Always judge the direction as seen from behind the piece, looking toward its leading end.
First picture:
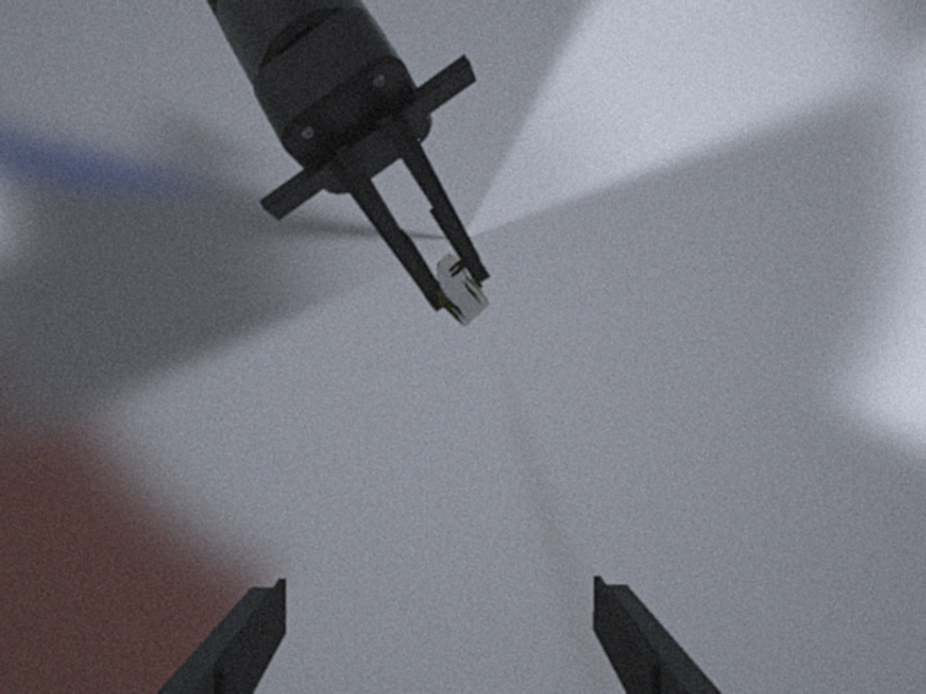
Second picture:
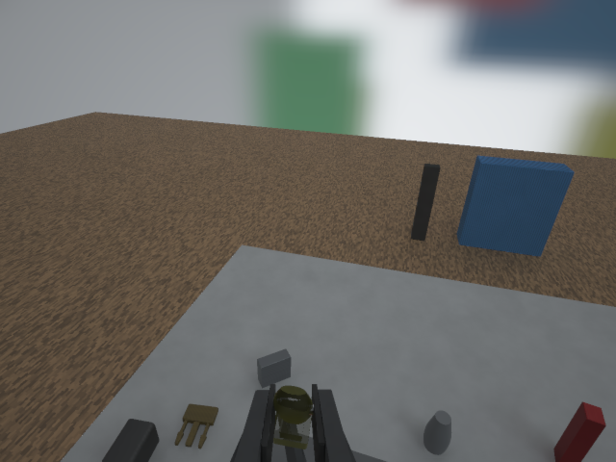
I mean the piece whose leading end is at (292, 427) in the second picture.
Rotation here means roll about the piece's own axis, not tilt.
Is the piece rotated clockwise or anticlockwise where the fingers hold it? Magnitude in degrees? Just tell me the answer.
10.0° clockwise
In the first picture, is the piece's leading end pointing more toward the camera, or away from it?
Toward
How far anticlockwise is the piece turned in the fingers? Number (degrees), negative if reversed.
-10.0
